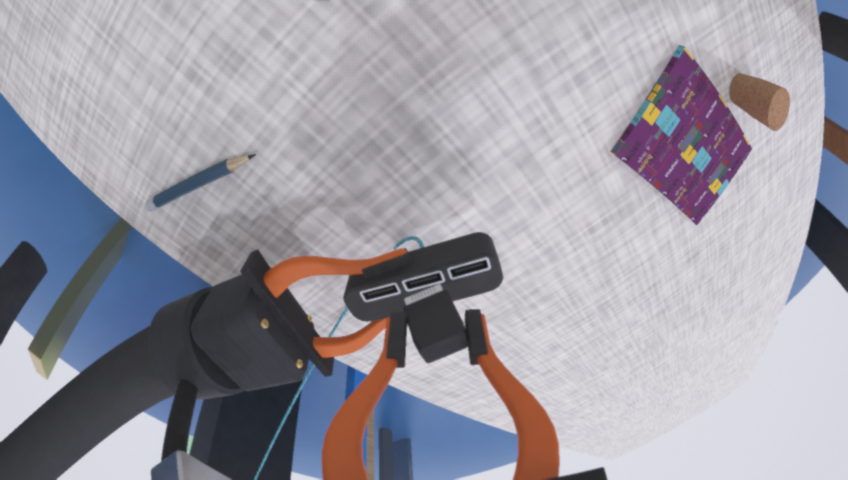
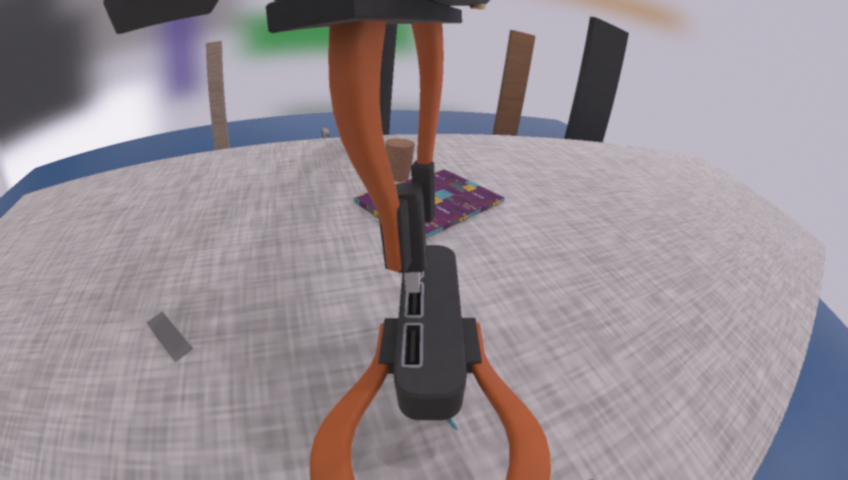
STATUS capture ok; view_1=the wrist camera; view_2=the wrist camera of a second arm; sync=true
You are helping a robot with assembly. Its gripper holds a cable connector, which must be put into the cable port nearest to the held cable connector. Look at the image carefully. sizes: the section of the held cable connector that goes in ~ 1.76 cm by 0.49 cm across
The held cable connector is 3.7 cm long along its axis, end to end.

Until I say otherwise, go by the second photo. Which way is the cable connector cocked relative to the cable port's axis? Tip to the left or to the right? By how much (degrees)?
right, 2°

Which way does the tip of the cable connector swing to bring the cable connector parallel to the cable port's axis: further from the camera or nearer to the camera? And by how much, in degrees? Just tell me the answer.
further, 14°

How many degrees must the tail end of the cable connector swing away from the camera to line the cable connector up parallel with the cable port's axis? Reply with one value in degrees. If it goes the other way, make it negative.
-14

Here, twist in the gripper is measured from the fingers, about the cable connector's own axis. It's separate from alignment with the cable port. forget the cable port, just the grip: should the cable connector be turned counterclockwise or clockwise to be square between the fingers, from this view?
clockwise

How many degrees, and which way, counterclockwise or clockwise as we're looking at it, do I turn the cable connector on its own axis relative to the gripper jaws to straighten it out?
16 degrees clockwise

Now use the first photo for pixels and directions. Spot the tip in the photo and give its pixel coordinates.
[423, 294]

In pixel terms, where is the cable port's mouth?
[423, 281]

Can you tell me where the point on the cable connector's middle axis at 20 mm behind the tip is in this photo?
[434, 321]

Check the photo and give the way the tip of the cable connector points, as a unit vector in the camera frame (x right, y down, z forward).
[-0.22, -0.42, 0.88]

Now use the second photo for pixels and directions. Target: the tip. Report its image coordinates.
[414, 281]

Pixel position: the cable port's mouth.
[414, 298]

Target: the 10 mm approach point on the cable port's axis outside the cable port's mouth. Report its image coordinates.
[413, 280]

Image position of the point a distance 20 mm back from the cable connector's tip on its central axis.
[410, 232]

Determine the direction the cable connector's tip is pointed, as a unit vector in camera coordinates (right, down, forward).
[0.06, 0.92, 0.38]

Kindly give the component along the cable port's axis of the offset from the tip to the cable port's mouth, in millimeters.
10 mm

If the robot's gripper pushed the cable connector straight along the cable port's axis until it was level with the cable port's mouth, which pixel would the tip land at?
[414, 298]

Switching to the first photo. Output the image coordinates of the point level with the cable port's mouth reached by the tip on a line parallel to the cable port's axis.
[423, 281]
